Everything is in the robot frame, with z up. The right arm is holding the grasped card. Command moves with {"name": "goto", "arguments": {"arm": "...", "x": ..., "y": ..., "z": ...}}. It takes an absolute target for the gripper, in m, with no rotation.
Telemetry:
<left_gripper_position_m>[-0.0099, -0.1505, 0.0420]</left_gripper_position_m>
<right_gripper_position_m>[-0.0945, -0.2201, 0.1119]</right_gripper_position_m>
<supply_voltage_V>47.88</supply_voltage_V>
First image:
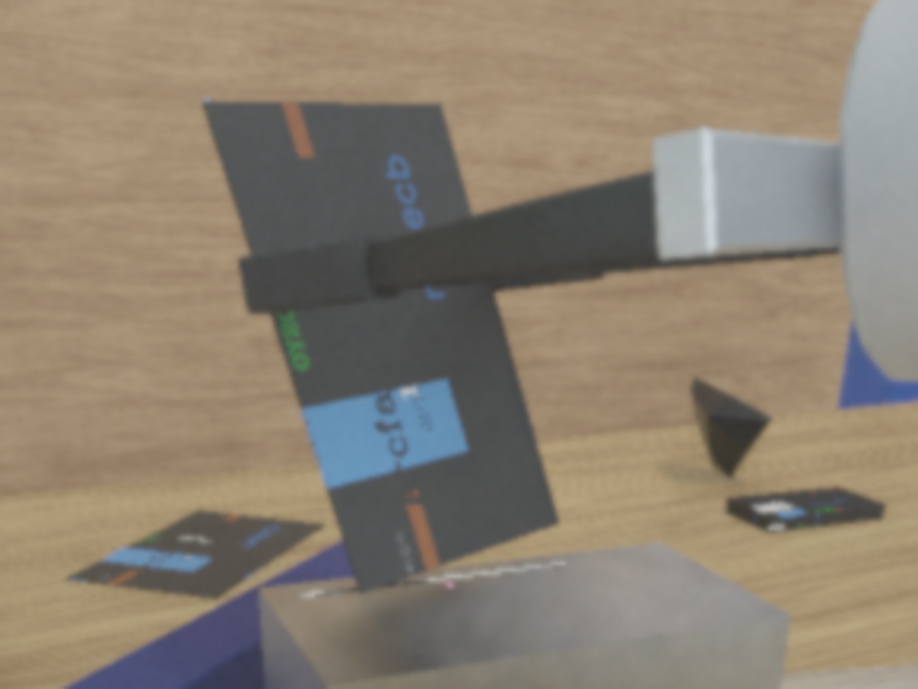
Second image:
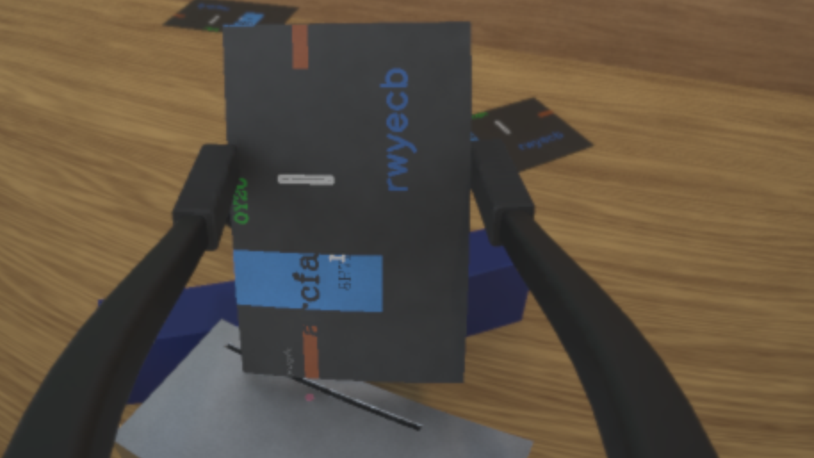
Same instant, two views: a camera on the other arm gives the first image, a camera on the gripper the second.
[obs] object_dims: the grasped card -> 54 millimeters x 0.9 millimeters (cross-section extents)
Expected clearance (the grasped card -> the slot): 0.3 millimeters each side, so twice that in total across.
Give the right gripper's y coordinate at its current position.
-0.2201
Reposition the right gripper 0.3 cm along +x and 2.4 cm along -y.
{"name": "goto", "arguments": {"arm": "right", "x": -0.0915, "y": -0.2441, "z": 0.1119}}
